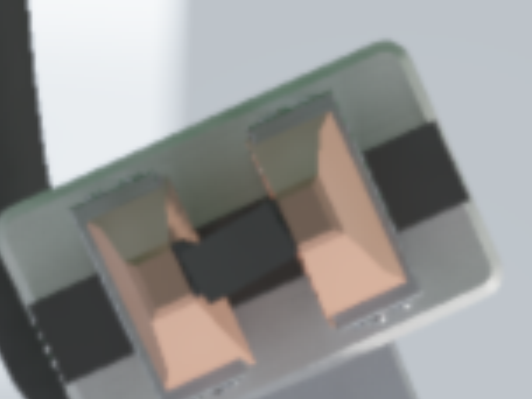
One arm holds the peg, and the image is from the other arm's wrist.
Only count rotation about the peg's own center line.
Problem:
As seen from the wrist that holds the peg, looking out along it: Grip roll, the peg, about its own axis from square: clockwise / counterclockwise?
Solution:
Clockwise
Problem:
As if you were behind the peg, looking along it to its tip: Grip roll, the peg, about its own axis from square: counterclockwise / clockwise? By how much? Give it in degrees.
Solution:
6° clockwise
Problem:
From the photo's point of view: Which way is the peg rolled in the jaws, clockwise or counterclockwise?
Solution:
Counterclockwise
